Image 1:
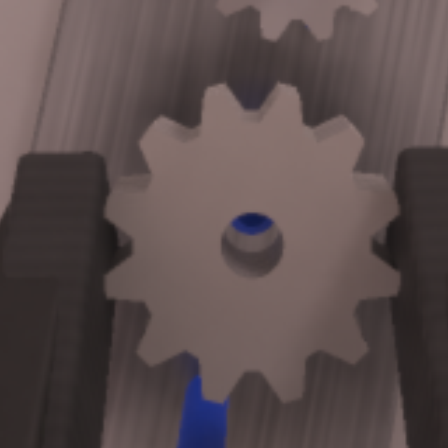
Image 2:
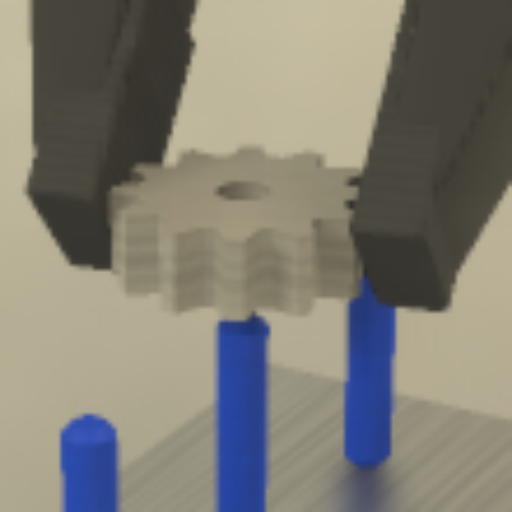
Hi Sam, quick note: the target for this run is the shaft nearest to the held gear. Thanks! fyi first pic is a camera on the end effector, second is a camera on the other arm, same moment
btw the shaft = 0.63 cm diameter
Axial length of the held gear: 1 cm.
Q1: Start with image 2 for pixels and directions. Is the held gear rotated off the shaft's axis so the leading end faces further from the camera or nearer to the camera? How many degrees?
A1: 0 deg
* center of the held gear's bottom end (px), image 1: (251, 222)
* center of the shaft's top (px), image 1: (251, 209)
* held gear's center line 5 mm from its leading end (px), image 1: (252, 233)
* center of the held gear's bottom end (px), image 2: (243, 269)
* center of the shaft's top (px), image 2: (242, 316)
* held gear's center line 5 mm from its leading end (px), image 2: (243, 229)
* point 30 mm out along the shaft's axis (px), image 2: (245, 74)
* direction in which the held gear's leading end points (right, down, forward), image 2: [0.04, 0.89, 0.46]
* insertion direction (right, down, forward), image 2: [0.04, 0.89, 0.46]
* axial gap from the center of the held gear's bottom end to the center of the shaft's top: 6.1 mm
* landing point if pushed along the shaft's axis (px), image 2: (242, 316)
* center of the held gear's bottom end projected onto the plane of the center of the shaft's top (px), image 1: (251, 209)
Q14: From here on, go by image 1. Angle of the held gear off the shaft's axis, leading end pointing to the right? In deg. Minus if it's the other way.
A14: 0
